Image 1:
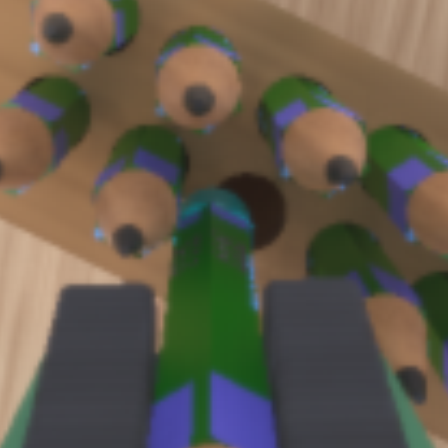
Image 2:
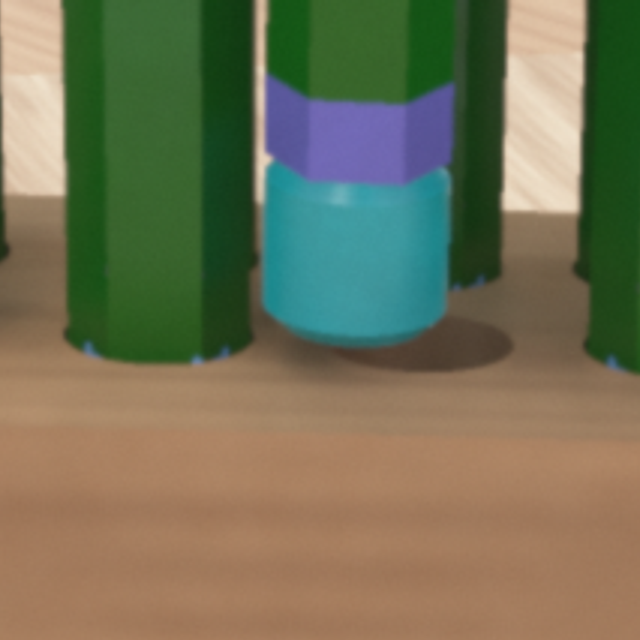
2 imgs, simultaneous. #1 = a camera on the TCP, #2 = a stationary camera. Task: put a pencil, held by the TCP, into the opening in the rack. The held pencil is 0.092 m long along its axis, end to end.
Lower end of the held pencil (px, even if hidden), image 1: [212, 224]
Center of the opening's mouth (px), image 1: [247, 212]
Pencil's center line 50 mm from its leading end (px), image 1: [212, 370]
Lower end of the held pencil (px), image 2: [354, 320]
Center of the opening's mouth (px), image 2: [419, 342]
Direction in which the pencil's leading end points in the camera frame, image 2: [-0.08, 0.88, 0.47]
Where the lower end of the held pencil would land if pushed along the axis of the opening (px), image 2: [353, 358]
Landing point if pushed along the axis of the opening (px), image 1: [211, 220]
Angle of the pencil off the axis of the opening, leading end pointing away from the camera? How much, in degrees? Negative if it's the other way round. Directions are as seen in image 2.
+2
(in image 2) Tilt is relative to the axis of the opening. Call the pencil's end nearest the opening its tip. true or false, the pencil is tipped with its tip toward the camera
false
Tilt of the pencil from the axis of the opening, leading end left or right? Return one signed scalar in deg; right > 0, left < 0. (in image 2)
-1
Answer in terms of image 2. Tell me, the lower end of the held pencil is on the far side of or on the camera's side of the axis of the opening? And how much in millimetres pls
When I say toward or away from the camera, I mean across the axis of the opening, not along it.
Camera's side, 3.0 mm
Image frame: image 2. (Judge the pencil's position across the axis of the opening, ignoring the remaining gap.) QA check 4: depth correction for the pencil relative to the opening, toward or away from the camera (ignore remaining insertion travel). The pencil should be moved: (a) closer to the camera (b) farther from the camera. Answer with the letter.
b
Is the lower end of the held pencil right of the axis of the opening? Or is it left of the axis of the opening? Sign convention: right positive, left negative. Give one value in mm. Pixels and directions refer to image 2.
-3.5
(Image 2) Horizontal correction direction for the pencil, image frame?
right
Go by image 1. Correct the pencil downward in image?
No
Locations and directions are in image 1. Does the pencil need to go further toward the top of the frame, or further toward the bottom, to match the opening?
Further toward the top
